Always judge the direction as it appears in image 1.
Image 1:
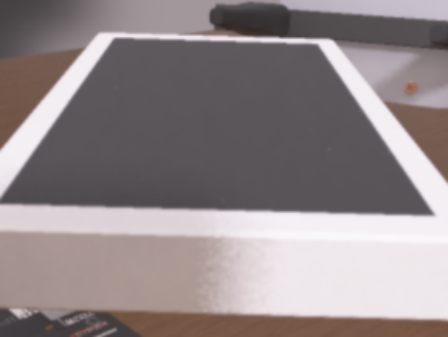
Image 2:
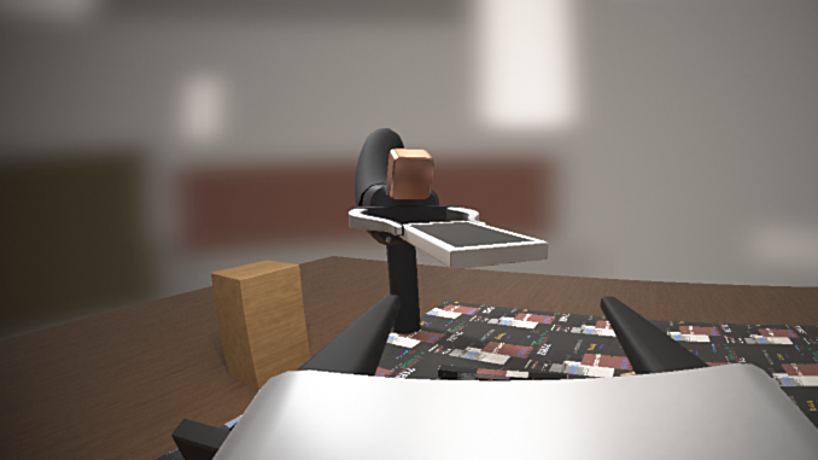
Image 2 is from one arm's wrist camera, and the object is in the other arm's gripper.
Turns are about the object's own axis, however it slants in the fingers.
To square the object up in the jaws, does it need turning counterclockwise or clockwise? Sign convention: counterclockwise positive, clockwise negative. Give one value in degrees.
1.7
